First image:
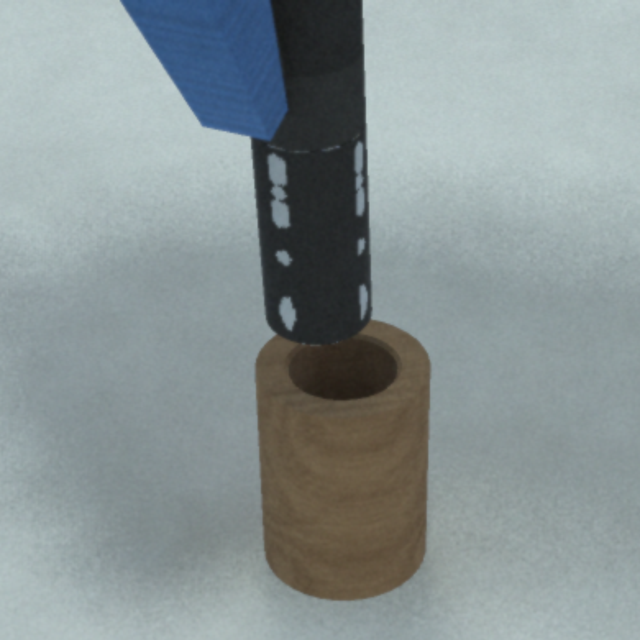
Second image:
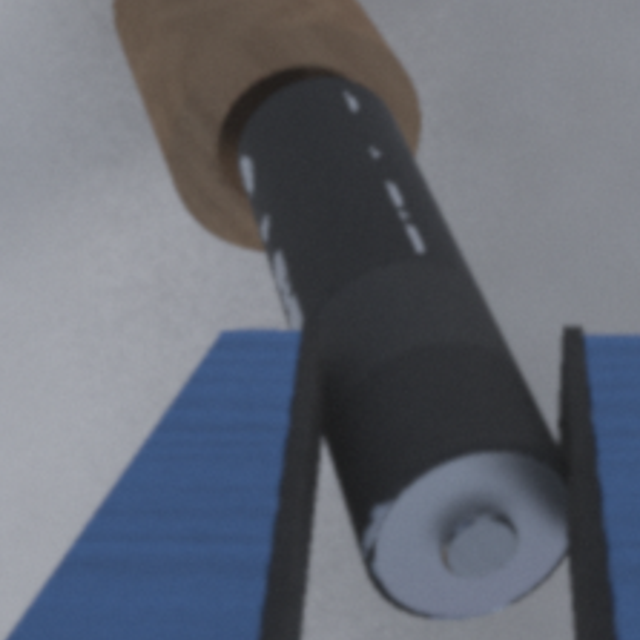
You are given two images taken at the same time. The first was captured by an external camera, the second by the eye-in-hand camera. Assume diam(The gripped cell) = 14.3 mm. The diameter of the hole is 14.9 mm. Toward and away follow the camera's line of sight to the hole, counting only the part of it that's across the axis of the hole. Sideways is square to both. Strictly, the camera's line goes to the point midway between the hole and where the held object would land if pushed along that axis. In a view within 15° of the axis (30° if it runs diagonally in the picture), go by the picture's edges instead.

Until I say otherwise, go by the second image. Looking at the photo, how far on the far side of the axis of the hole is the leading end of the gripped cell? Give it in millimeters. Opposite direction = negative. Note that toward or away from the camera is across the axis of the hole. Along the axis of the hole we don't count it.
-3.1
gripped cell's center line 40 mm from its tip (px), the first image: (303, 43)
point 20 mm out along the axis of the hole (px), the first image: (341, 238)
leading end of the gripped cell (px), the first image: (319, 314)
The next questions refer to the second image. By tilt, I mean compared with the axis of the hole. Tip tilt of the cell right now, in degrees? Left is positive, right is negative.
-3°
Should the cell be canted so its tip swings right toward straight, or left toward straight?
Left
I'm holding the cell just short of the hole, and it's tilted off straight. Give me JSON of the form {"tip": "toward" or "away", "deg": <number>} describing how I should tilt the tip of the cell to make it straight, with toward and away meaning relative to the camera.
{"tip": "toward", "deg": 2}
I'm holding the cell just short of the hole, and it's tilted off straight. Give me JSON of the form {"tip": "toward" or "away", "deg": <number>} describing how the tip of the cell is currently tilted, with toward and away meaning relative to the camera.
{"tip": "away", "deg": 2}
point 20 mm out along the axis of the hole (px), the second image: (358, 256)
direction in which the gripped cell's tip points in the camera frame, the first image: [0.00, 0.75, 0.66]
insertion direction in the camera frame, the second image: [-0.32, -0.41, 0.85]
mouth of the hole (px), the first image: (343, 365)
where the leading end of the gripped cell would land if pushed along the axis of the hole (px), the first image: (320, 359)
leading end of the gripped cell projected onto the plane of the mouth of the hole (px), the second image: (297, 109)
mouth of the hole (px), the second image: (298, 141)
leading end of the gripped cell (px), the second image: (318, 148)
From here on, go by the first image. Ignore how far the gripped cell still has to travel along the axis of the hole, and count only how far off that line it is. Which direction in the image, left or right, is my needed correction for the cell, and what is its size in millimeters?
Right, 3.1 mm
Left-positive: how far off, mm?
3.1 mm
